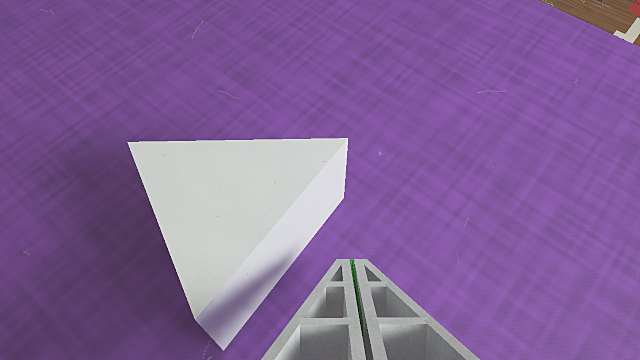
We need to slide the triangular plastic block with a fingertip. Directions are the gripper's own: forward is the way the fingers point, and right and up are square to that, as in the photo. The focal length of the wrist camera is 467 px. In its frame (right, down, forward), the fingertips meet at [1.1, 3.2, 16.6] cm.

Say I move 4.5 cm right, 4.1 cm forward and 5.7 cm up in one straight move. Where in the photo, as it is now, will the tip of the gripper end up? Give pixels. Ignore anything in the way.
[457, 93]

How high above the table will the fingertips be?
3.7 cm

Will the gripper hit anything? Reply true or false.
false

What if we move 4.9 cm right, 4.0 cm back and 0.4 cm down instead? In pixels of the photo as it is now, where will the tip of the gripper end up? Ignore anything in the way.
[538, 351]

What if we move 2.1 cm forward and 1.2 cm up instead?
[348, 217]

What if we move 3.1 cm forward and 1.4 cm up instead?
[347, 202]

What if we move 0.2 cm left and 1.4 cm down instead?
[346, 304]

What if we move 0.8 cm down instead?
[351, 290]

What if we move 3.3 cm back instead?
[358, 324]
